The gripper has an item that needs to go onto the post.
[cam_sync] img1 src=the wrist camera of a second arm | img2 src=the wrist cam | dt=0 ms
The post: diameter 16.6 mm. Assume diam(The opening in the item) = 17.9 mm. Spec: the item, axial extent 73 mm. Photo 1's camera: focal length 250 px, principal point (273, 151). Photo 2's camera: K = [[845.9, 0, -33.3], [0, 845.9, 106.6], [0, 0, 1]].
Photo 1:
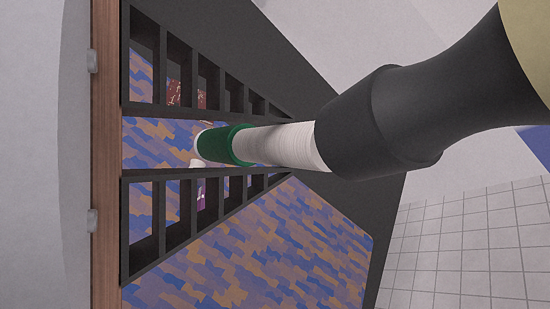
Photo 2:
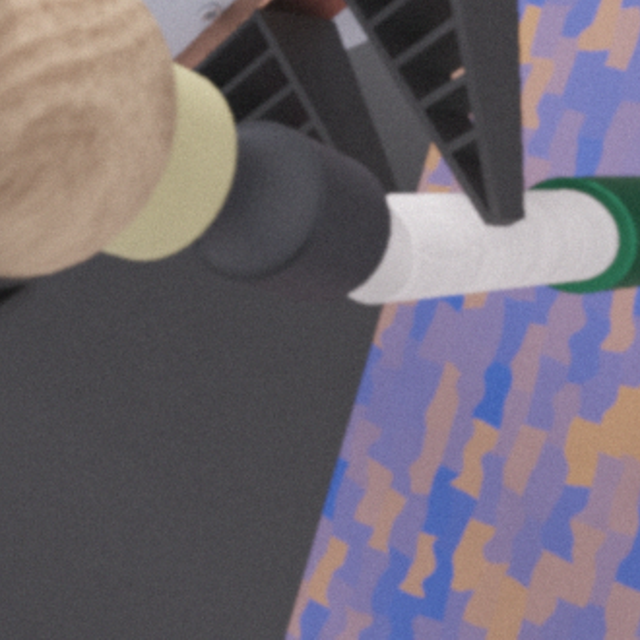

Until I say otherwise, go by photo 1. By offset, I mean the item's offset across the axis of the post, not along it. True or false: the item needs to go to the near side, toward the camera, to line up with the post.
False
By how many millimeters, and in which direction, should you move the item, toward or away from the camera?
3.6 mm away from the camera
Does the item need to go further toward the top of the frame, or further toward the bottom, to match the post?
Further toward the bottom
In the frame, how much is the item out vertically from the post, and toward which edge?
1.7 mm, toward the top edge
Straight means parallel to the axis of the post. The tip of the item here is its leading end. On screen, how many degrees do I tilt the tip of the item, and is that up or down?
16°, up
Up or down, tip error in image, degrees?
Down 16°
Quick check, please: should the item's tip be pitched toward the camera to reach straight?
Yes
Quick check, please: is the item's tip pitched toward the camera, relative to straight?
No
